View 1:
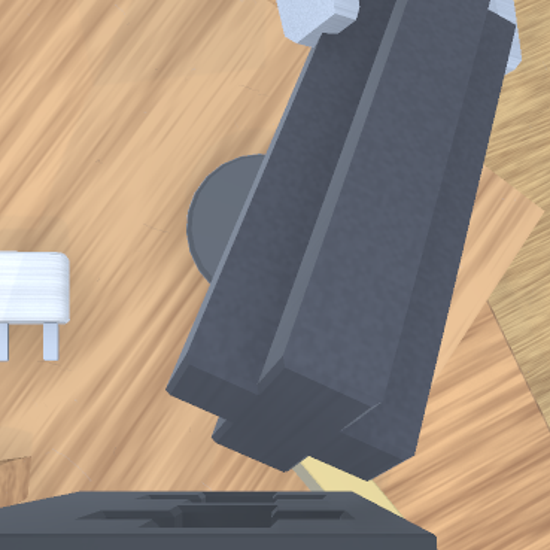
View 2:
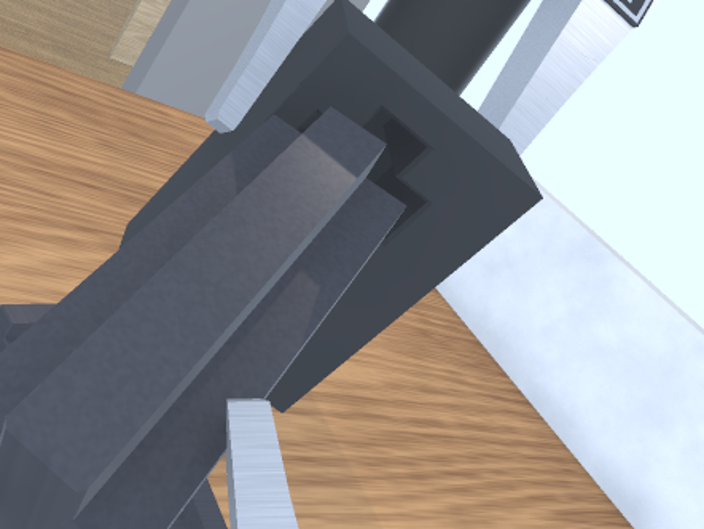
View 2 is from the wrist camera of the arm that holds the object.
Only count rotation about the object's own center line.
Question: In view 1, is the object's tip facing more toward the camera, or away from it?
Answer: Toward
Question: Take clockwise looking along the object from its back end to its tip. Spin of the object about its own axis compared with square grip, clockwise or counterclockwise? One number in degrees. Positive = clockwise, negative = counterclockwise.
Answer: 20
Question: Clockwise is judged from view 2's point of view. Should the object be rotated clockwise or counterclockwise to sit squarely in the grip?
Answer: Counterclockwise
